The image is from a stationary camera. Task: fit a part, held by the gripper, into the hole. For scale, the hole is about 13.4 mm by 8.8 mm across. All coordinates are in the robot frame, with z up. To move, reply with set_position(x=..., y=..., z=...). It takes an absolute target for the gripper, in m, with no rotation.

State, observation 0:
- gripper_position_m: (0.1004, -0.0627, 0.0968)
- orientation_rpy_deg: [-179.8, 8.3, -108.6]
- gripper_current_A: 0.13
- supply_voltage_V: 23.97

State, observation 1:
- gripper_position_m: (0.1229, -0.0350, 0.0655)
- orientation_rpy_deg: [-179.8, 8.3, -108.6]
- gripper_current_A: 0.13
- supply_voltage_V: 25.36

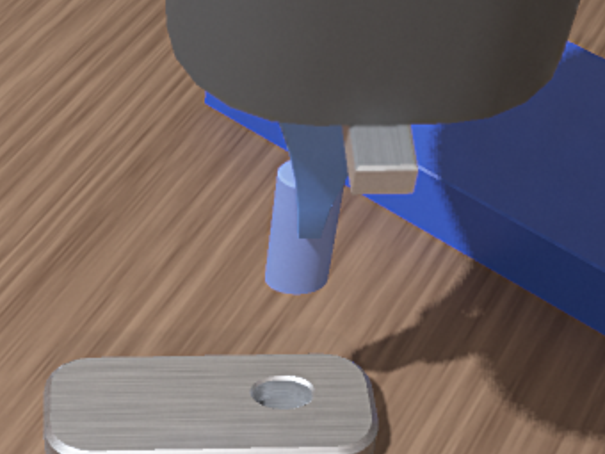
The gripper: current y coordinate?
-0.0350

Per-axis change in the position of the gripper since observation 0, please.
(0.0225, 0.0277, -0.0313)

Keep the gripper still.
set_position(x=0.1229, y=-0.0350, z=0.0655)
